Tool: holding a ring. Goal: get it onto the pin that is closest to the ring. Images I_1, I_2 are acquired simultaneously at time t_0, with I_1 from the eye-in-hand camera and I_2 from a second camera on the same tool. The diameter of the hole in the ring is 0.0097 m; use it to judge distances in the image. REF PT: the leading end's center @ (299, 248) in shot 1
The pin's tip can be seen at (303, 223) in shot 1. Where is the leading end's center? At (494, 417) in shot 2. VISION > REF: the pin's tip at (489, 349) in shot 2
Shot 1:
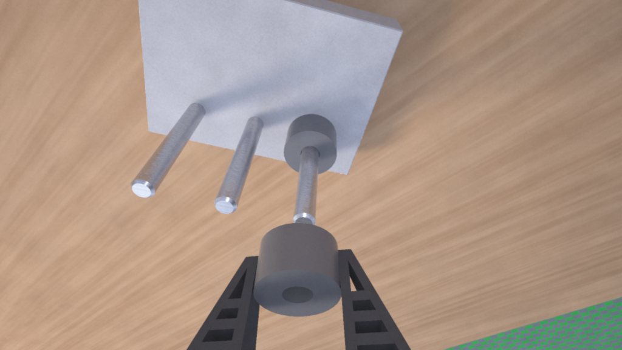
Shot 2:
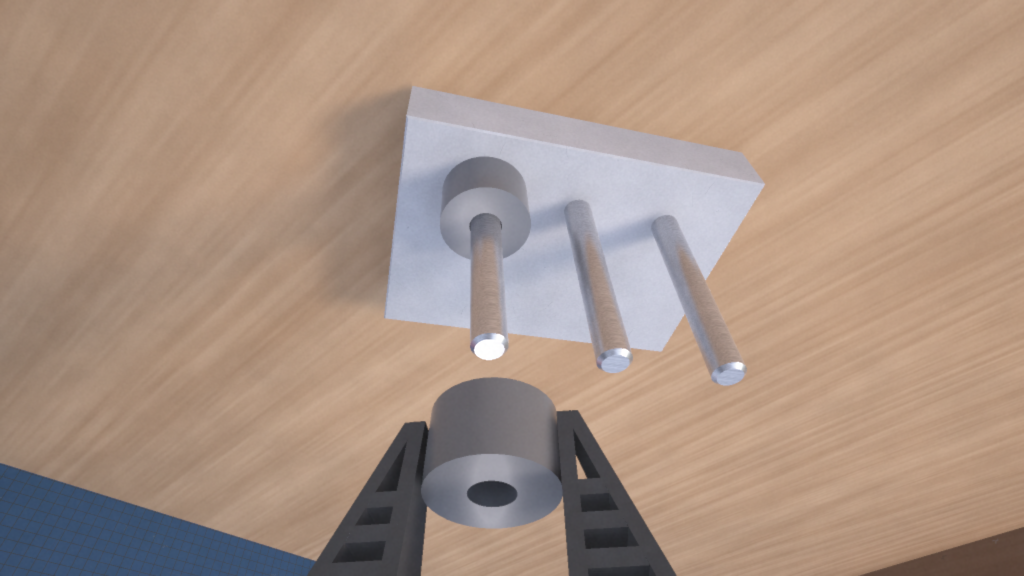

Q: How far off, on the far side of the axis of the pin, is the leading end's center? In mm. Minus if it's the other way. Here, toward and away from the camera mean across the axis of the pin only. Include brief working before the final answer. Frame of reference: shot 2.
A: Shot 2: leading end at (494, 417), pin at (489, 349)
Shot 1: leading end at (299, 248), pin at (303, 223)
Let g be the gap along the axis, d the offset away from shot 2's camera, and s the offset to the right in shot 2
s ≈ 0.6 mm
In shot 2 it looks 14.6 mm out along the axis: 0.75 g + 0.66 d = 14.6
In shot 1 it looks 8.8 mm out along the axis: 0.72 g - 0.69 d + 0.05 s = 8.8
Solving: g = 16.0 mm, d = 4.0 mm
=> 4.0
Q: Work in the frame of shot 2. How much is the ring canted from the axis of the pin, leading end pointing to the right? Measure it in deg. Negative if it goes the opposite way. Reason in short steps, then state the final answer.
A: Leading end at (494, 417)
10 mm back along its center line: (493, 458)
If it were straight, that would be at (495, 459)
The difference has a component of 2.6 px to the left
At about 4.95 px/mm, that's 2.6 / 4.95 = 0.5 mm
Its back end leans asin(0.5 / 10) = 3° that way, so its leading end points to the right
=> 3
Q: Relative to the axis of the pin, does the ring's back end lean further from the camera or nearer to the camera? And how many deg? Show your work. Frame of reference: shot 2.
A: If it were straight, the ring would be seen about 56° from end-on
It's seen about 53° from end-on
Its back end leans 56 - 53 = 3° nearer to the camera, so its leading end points further from the camera
=> 3° nearer
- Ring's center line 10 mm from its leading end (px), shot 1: (298, 273)
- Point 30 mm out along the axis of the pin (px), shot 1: (297, 290)
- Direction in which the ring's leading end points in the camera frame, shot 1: [0.00, -0.64, 0.77]
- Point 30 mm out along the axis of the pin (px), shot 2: (493, 467)
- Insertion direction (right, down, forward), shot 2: [-0.05, -0.67, 0.74]
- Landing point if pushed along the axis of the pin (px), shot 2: (492, 360)
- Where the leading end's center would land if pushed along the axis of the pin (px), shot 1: (302, 215)
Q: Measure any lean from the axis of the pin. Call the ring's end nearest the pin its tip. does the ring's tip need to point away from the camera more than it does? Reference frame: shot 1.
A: yes
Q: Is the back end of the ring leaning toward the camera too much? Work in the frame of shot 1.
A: No
